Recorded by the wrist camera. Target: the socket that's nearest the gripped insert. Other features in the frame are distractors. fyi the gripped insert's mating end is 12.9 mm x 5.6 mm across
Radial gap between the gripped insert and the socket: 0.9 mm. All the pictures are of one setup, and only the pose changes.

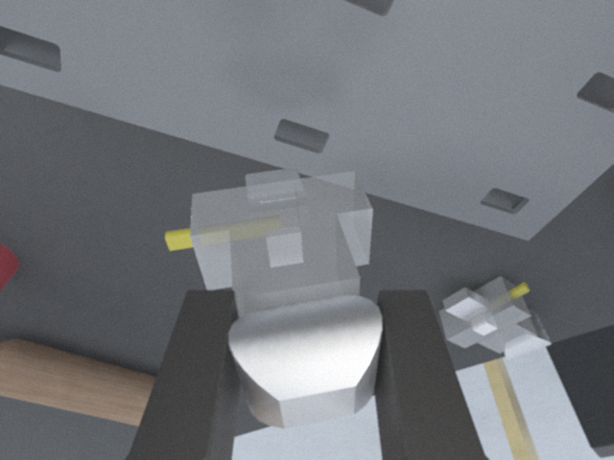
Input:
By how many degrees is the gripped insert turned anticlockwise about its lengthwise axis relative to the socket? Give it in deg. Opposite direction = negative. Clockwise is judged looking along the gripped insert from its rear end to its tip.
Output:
23

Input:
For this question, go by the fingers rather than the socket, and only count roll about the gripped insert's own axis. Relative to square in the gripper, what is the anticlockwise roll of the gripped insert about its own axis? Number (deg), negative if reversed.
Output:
3

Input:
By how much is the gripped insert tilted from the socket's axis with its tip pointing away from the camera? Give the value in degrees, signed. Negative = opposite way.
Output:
5

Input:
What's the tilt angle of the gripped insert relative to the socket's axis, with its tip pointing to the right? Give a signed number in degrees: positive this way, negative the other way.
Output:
-10
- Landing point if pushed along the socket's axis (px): (276, 136)

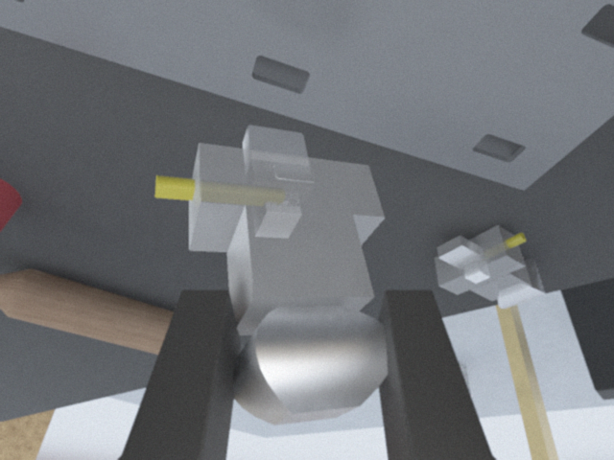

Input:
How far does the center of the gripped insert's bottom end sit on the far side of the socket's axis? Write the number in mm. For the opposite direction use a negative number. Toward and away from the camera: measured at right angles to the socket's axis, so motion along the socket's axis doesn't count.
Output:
-2

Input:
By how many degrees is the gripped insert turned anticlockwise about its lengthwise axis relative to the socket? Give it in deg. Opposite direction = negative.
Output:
-1

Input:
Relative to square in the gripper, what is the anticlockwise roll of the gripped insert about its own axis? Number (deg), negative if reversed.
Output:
-20

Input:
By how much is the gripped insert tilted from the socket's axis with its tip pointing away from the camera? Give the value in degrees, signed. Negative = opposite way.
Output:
-2

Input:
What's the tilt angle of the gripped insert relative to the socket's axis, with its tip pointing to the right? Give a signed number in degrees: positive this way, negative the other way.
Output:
-13
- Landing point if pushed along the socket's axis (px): (283, 69)
